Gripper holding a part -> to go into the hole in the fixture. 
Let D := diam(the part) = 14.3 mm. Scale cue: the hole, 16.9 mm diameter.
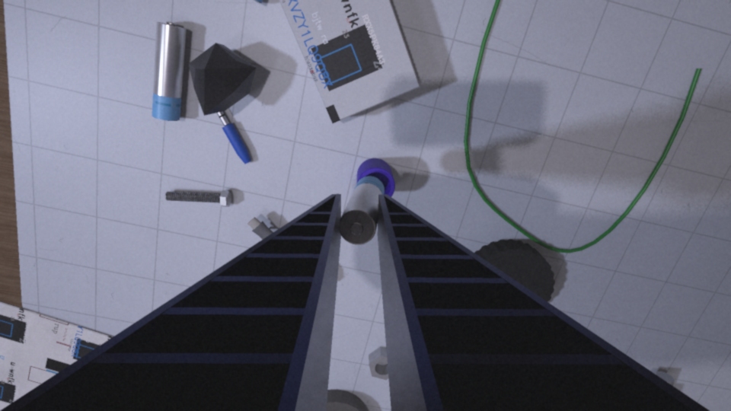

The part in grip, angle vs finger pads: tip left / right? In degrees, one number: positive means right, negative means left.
7
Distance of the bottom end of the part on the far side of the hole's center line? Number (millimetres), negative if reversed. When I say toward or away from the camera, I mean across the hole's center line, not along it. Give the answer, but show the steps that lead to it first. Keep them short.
Tip at x=369, y=190, hole at x=375, y=186
Gap along the axis ≈ 28.4 mm
Pushed straight in, it lands at x=368, y=174
Its miss has a component of 12.4 px toward the camera
Scale that way ≈ 1.71 px/mm
Offset = 12.4 / 1.71 = 7.3 mm
Answer: -7.3
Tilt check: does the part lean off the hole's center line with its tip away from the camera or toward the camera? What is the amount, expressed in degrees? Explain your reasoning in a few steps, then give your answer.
Tip at x=369, y=190
50 mm back along its center line: x=357, y=227
If it were straight, that would be at x=373, y=229
The difference has a component of 3.2 px toward the camera
At about 2.46 px/mm, that's 3.2 / 2.46 = 1.3 mm
Its tail end leans asin(1.3 / 50) = 1° that way, so its tip points away from the camera
Answer: Away, 1°
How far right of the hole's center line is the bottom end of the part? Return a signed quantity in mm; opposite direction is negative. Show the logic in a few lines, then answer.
Tip at x=369, y=190, hole at x=375, y=186
Gap along the axis ≈ 28.4 mm
Pushed straight in, it lands at x=368, y=174
Its miss has a component of 6.0 px left
Scale that way ≈ 1.78 px/mm
Offset = 6.0 / 1.78 = 3.4 mm
Answer: -3.4
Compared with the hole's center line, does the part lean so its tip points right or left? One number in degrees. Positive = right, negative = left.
7
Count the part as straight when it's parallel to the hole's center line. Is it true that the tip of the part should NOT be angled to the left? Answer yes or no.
no
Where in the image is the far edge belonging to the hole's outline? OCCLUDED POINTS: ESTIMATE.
x=377, y=200
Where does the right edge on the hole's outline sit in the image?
x=390, y=185
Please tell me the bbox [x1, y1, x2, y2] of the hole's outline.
[361, 172, 390, 200]
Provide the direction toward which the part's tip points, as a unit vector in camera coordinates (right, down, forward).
[0.11, -0.32, 0.94]
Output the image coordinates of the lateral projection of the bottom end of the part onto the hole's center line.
x=378, y=203
